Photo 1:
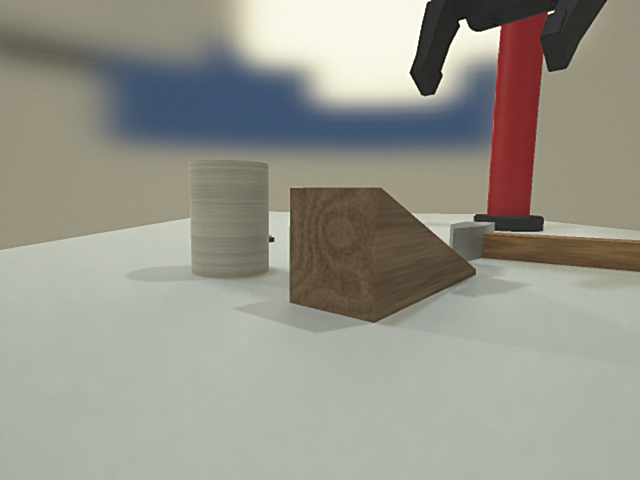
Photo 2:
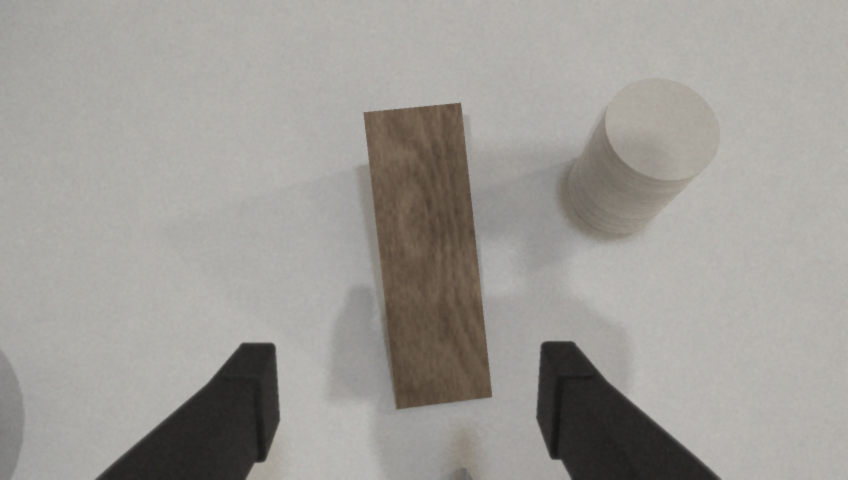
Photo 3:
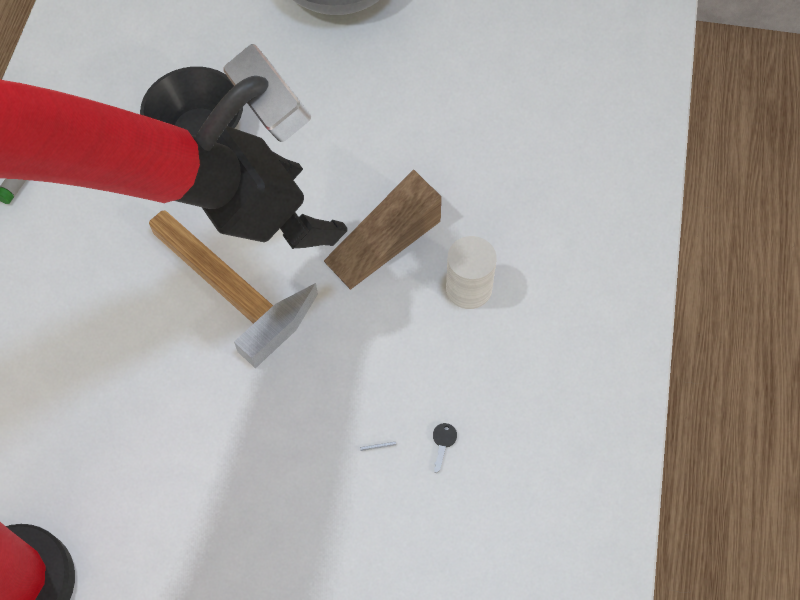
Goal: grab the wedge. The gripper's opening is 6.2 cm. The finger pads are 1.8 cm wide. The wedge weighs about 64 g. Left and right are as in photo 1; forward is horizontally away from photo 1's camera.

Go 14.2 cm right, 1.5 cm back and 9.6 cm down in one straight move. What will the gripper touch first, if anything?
The hammer
